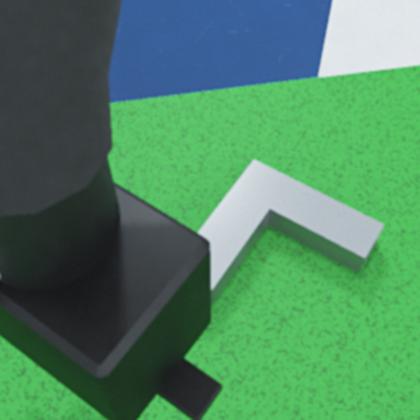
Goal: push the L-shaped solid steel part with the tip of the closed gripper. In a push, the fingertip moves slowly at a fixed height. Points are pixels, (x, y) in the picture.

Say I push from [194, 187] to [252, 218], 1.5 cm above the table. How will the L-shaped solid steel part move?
It slides along with almost no turn.
